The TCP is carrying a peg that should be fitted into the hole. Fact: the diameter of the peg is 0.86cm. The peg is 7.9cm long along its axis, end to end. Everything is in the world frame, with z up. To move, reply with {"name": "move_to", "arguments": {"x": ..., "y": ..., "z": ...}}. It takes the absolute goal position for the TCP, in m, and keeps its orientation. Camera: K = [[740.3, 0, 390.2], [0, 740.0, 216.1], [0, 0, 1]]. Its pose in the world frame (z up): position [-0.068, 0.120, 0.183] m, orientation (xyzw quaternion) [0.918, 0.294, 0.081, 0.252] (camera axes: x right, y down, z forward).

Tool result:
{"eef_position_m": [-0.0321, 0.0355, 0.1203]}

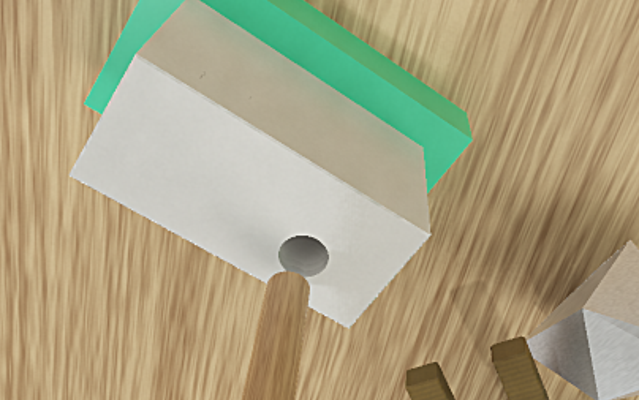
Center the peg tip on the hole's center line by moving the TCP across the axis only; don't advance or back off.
{"name": "move_to", "arguments": {"x": -0.0316, "y": 0.0389, "z": 0.1203}}
